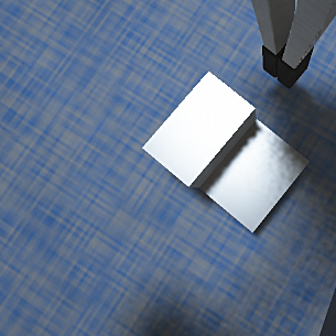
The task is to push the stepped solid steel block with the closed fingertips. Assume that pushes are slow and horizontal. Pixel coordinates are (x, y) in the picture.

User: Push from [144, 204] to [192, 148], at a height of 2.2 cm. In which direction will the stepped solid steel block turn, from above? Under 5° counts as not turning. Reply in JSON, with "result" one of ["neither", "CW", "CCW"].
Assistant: {"result": "CW"}
